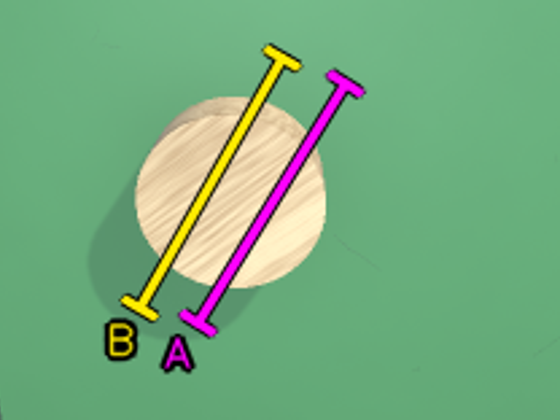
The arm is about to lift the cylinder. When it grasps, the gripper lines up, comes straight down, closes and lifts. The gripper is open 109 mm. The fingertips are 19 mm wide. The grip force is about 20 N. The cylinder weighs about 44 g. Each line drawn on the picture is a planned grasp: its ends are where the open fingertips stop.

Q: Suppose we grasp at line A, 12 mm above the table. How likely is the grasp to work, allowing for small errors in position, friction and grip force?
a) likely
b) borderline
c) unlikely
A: a
